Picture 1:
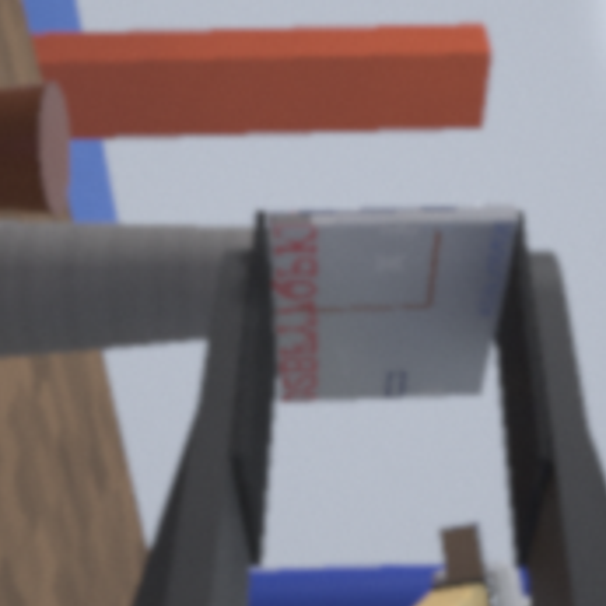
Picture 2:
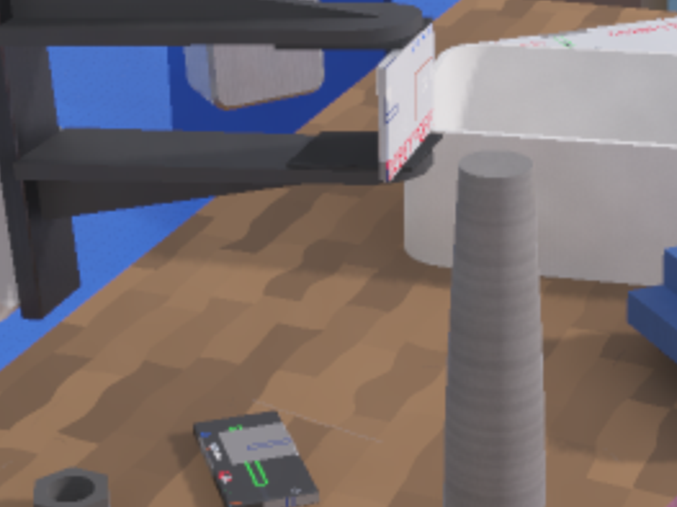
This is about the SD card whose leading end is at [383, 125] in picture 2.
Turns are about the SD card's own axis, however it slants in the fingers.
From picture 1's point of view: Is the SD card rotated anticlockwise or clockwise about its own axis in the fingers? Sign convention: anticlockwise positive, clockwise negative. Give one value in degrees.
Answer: +4
